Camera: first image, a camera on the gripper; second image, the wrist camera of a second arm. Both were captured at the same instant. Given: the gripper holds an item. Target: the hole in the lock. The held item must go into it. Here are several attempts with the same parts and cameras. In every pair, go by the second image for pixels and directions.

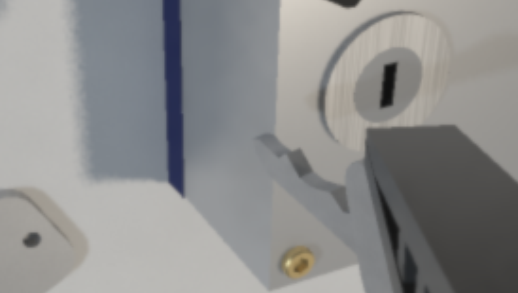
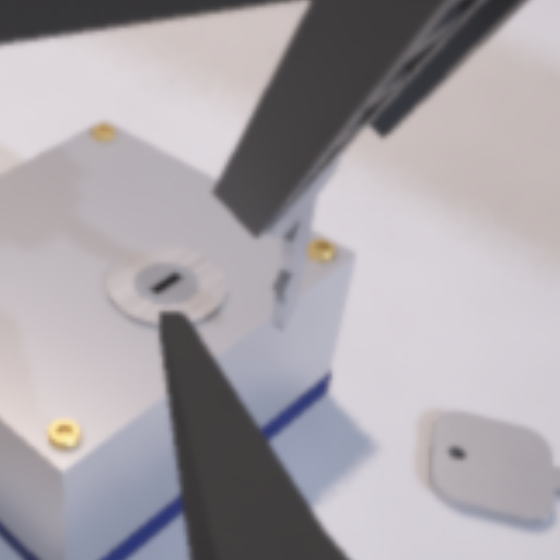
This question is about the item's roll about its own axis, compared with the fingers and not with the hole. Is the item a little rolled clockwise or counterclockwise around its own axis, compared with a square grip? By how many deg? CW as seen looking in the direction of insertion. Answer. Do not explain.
11 deg counterclockwise
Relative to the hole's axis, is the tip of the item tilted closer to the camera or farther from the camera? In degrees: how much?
7 deg farther
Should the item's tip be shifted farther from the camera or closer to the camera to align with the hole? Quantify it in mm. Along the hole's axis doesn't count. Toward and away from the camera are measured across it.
18 mm farther
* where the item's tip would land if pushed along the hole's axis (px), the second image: [274, 356]
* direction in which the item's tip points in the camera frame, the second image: [0.08, 0.65, 0.76]

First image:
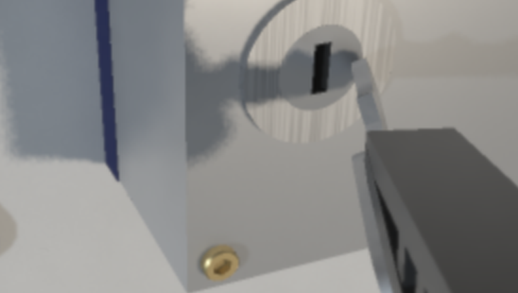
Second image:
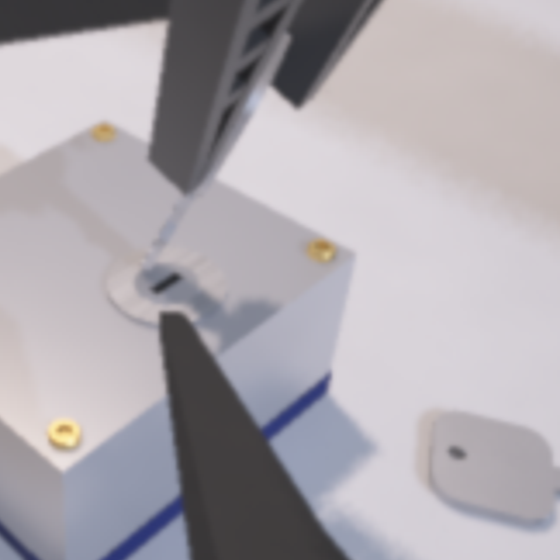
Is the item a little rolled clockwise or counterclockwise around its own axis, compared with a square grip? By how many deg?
22 deg counterclockwise
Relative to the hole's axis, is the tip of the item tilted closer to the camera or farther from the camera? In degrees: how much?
10 deg farther
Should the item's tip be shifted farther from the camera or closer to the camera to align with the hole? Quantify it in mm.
4 mm closer
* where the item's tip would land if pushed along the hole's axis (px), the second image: [146, 270]
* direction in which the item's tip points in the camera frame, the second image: [-0.27, 0.56, 0.78]
